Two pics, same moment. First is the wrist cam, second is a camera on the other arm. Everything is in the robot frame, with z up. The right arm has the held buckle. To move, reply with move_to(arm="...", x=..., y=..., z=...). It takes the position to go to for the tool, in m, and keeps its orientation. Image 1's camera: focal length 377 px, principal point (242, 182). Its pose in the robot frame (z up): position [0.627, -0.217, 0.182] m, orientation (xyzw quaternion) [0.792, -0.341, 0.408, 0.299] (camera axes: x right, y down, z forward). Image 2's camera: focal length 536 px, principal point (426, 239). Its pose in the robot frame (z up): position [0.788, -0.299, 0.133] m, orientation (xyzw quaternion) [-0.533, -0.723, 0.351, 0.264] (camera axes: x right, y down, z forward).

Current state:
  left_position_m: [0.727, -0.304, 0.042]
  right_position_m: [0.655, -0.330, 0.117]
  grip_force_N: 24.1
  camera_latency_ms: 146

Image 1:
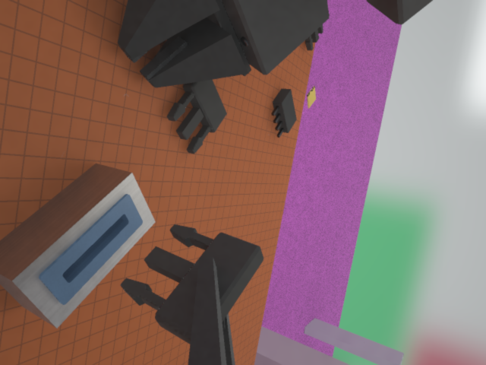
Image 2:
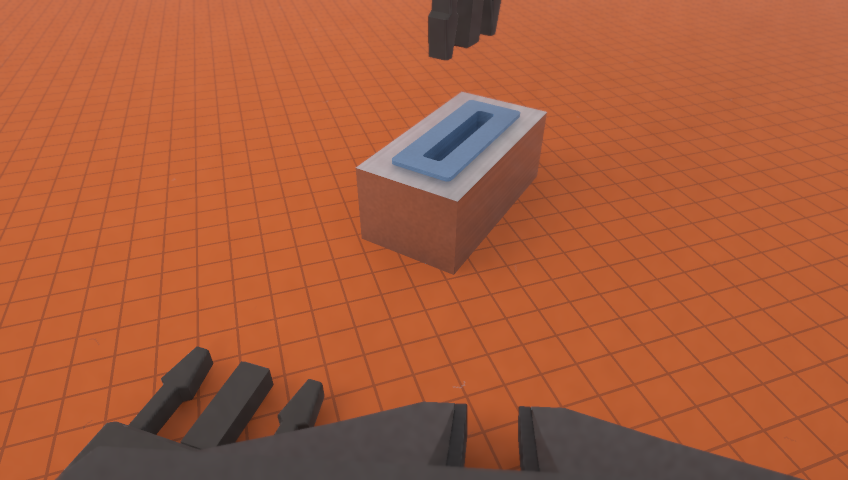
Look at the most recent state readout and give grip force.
24.1 N
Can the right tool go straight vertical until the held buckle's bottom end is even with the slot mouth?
move_to(arm="right", x=0.655, y=-0.330, z=0.090)
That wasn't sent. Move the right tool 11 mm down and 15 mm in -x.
move_to(arm="right", x=0.640, y=-0.330, z=0.106)
